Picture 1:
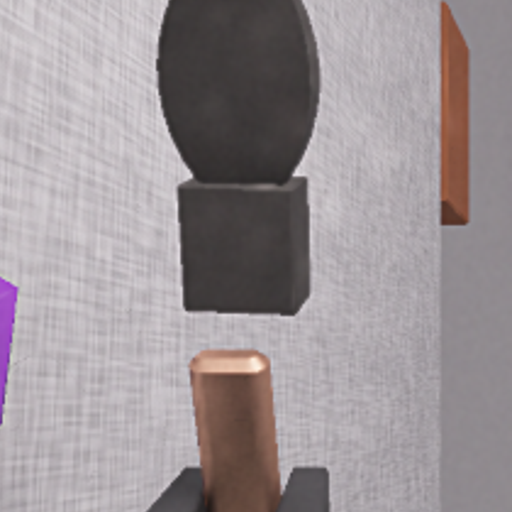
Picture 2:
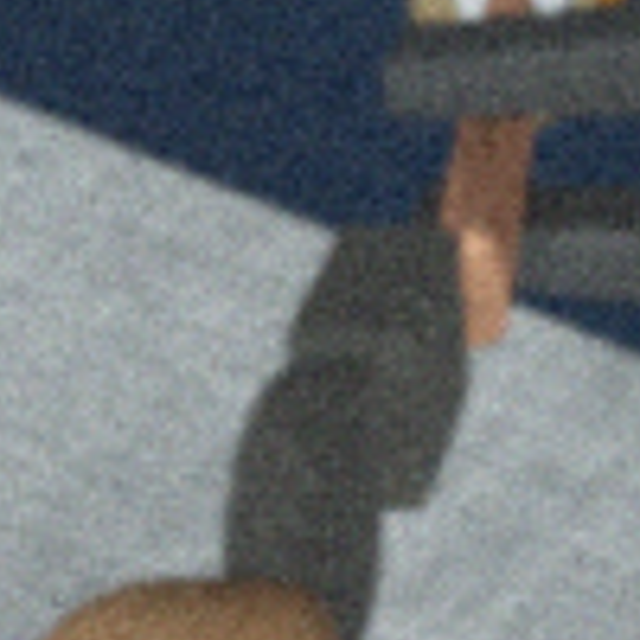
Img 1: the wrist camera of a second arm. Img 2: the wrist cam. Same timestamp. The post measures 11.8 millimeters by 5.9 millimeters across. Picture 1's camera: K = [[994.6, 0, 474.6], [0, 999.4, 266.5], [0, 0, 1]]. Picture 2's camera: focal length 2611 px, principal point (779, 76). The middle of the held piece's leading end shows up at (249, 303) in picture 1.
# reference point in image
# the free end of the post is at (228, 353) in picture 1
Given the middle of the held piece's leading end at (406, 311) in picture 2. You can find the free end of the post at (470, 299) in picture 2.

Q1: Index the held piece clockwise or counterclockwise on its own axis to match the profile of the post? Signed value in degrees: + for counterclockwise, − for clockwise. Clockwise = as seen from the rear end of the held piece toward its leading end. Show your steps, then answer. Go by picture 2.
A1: Across its leading end, its midline runs from (345, 308) to (467, 313)
Matched to the post, that would run from (345, 311) to (467, 310)
So it's rolled about 3° clockwise
Answer: 3
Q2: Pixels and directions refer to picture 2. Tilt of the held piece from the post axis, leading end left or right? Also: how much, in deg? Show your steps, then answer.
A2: Leading end at (406, 311)
30 mm back along its center line: (318, 505)
If it were straight, that would be at (366, 511)
The difference has a component of 48.5 px left
At about 13.45 px/mm, that's 48.5 / 13.45 = 3.6 mm
Its rear end leans asin(3.6 / 30) = 7° that way, so its leading end points right
Answer: 7° right
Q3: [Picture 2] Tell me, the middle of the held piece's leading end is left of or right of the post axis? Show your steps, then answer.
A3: Leading end at (406, 311), post at (470, 299)
Gap along the axis ≈ 5.9 mm
Pushed straight on, it lands at (413, 277)
Its miss has a component of 60.4 px left
Scale that way ≈ 11.47 px/mm
Offset = 60.4 / 11.47 = 5.3 mm
Answer: Left
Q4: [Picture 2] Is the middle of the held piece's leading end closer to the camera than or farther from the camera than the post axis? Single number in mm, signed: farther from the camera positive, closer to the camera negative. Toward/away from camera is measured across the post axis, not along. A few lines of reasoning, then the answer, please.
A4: Picture 2: leading end at (406, 311), post at (470, 299)
Picture 1: leading end at (249, 303), post at (228, 353)
Let g be the gap along the axis, d the offset away from picture 2's camera, and s the offset to the right in picture 2
s ≈ -5.3 mm
In picture 2 it looks 1.8 mm out along the axis: 0.5 g + 0.87 d + 0.02 s = 1.8
In picture 1 it looks 7.0 mm out along the axis: 0.9 g + 0.23 d - 0.38 s = 7.0
Solving: g = 5.8 mm, d = -1.2 mm
Answer: -1.2
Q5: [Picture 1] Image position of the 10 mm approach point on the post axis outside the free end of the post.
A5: (221, 290)
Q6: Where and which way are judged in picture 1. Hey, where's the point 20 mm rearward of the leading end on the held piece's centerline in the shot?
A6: (243, 168)
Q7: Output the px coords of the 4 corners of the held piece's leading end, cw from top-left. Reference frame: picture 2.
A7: (338, 222), (462, 227), (472, 397), (352, 391)
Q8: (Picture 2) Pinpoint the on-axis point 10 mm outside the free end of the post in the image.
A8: (461, 358)
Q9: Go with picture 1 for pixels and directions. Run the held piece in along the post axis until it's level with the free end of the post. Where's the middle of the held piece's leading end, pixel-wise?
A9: (252, 339)
